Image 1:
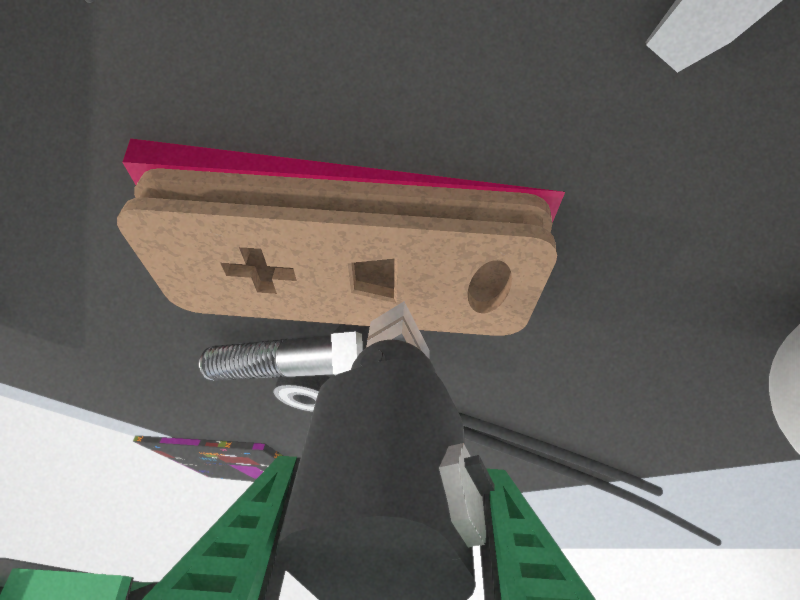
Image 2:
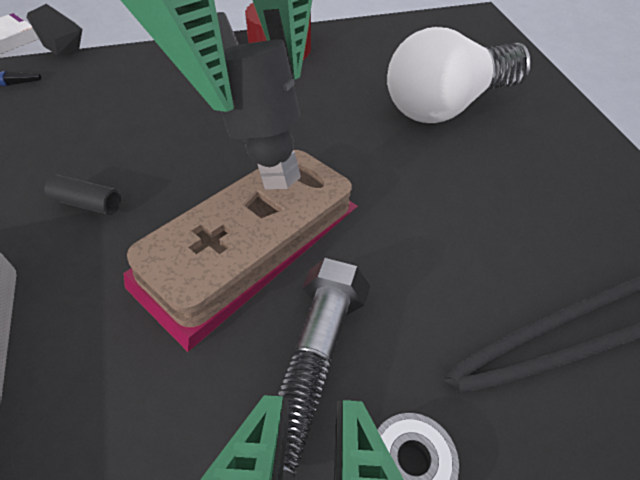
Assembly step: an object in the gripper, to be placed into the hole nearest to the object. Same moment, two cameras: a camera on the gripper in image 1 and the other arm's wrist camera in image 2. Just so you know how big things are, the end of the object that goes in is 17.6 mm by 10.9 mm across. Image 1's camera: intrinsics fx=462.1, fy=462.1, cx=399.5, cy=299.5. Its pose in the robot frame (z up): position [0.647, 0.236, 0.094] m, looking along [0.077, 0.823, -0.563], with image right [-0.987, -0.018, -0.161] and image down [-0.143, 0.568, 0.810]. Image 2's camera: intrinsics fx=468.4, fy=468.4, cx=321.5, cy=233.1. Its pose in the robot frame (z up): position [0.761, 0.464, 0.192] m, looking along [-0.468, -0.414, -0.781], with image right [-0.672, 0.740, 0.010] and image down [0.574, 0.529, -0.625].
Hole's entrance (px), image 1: (373, 280)
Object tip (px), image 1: (398, 330)
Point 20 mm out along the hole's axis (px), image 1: (364, 343)
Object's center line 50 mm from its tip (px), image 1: (383, 503)
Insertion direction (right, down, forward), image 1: [0.08, -0.82, 0.57]
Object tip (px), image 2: (280, 183)
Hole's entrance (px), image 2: (261, 205)
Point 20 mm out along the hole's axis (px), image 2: (260, 174)
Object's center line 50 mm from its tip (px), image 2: (252, 79)
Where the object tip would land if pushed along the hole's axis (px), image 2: (280, 202)
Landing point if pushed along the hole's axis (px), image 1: (402, 293)
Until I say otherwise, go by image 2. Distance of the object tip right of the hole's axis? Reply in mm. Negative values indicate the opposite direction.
+9.4
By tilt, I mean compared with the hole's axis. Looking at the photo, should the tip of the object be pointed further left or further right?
It should be pointed further left.
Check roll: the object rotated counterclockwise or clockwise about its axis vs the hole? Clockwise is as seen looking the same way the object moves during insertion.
Counterclockwise
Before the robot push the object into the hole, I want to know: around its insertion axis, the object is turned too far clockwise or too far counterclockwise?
Too far counterclockwise
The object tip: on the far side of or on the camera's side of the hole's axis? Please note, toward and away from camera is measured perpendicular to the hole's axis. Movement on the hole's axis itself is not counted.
Far side
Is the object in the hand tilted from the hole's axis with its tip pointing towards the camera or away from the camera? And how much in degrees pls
Towards, 16 degrees
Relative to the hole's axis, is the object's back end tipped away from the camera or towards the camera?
Away
